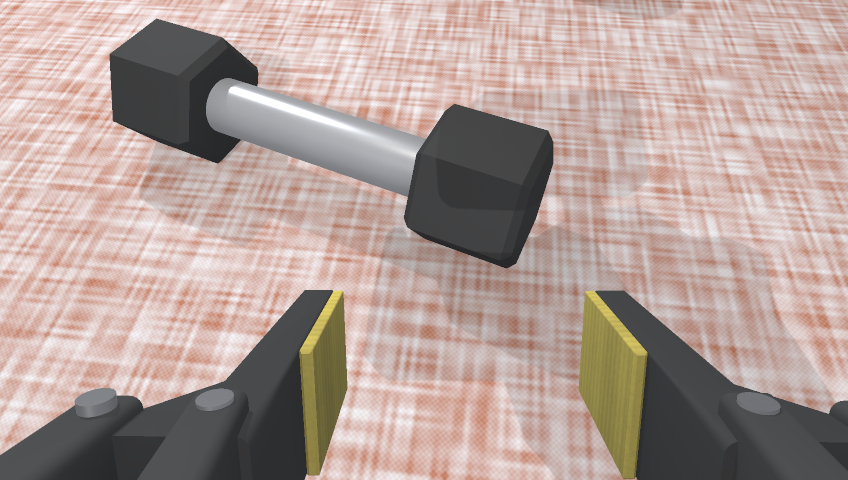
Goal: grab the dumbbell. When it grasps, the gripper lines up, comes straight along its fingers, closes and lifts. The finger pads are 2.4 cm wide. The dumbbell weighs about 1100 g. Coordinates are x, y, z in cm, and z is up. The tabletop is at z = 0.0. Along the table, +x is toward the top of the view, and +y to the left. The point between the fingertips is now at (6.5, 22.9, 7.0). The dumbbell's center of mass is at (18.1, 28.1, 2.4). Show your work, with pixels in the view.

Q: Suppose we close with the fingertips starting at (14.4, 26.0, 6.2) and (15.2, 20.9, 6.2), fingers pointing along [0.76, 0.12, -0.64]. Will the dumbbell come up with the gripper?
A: Open fingertips: (355, 128) and (513, 108)
Their height above the table: 6.2 cm
Way in: clear.
Between the pads: nothing. They close 0.6 cm to the side of it.
Answer: No
